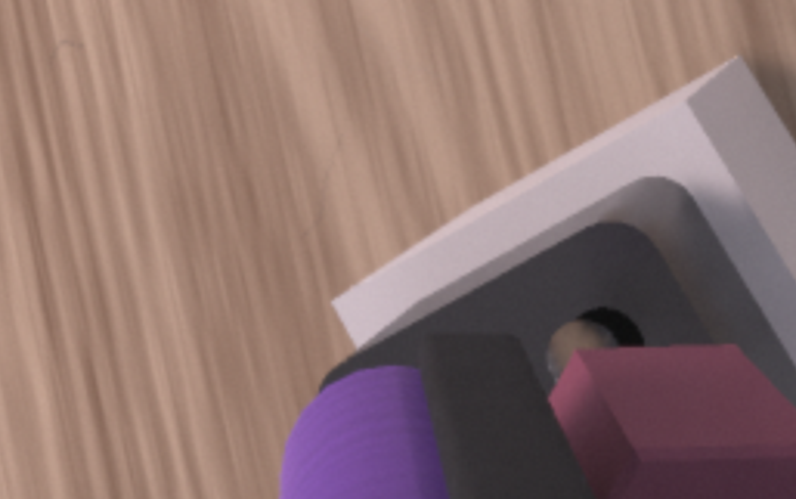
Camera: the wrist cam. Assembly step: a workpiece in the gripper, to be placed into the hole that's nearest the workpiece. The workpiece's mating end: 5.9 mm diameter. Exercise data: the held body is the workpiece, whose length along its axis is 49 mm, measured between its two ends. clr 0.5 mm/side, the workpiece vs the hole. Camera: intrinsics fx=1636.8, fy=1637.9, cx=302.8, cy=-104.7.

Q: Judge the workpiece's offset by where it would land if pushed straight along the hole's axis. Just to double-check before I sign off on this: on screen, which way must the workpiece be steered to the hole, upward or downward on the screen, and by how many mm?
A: Downward, 2 mm
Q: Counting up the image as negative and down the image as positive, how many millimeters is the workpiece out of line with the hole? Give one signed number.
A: -2 mm
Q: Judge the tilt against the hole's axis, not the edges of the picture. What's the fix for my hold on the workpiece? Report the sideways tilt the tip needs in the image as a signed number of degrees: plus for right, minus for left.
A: 20°
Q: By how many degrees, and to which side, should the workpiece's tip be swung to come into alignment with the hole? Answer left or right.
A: 20 degrees, right
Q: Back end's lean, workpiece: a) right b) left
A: a
